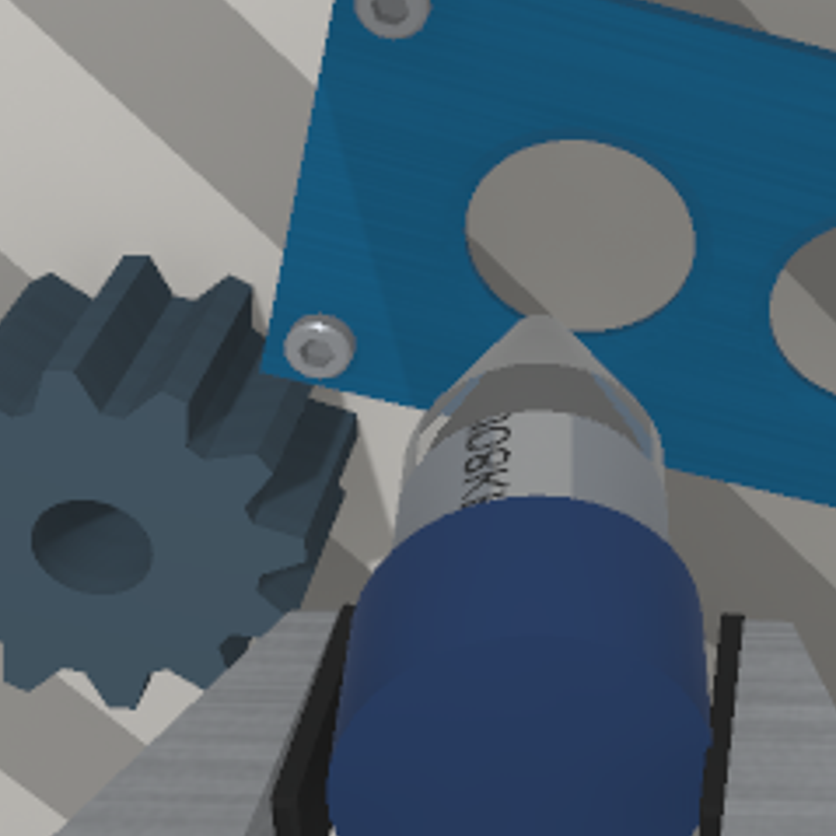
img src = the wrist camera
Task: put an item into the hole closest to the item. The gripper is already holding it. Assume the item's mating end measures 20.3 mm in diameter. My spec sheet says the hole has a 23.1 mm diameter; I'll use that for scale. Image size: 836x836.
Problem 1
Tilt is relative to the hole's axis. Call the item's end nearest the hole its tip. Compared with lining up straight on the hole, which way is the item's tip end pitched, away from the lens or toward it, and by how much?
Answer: Away from the lens, 2.9°
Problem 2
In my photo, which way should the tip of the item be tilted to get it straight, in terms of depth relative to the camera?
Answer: Toward the camera
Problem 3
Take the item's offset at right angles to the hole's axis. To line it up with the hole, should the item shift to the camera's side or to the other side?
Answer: the other side
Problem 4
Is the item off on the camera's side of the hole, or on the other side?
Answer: the camera's side
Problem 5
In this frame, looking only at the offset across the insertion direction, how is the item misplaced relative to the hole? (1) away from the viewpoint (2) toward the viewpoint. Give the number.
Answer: 2
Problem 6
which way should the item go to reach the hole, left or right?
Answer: right
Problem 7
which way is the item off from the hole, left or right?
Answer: left
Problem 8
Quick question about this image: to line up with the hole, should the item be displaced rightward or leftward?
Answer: It should be displaced rightward.
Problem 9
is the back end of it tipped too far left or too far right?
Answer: right
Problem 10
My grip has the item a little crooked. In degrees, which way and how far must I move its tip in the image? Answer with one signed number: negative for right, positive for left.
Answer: -8.1°
